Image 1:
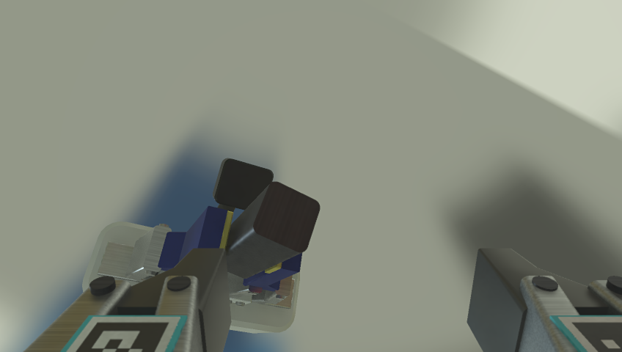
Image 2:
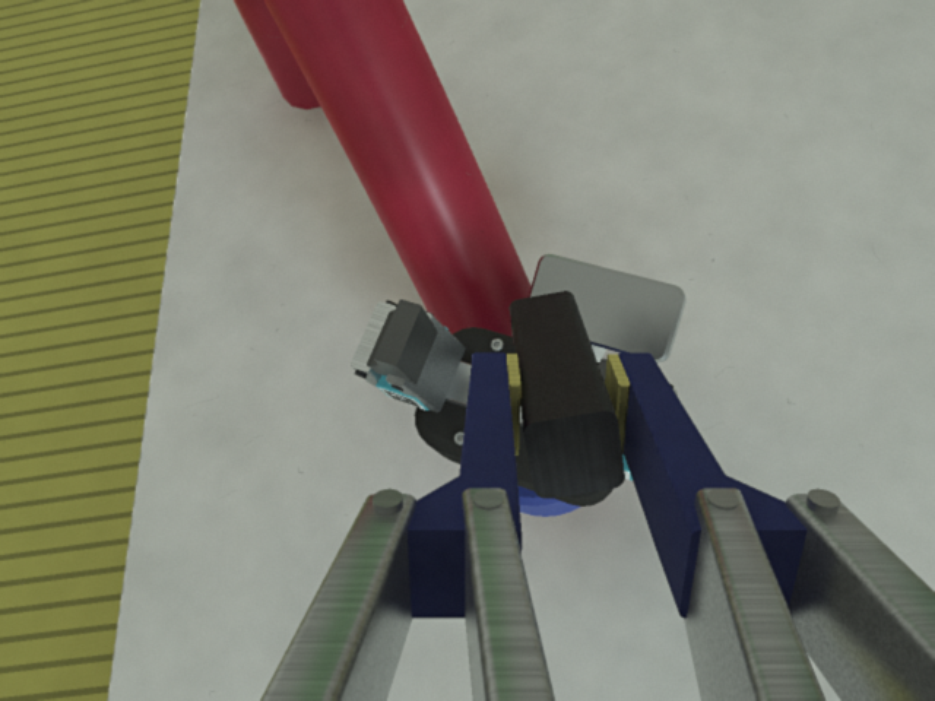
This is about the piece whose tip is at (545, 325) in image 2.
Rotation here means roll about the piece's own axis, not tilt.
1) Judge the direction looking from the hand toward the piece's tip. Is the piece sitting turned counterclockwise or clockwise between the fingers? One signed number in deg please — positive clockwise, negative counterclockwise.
-11.0
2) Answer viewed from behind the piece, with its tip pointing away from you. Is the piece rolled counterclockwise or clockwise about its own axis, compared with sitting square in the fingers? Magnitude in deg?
Counterclockwise, 11.0°
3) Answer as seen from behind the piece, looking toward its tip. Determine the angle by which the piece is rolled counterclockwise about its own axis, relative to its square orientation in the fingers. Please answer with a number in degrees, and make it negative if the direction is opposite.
11.0
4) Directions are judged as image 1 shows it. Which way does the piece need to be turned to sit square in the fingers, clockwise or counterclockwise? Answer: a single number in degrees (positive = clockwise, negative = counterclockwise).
-11.0
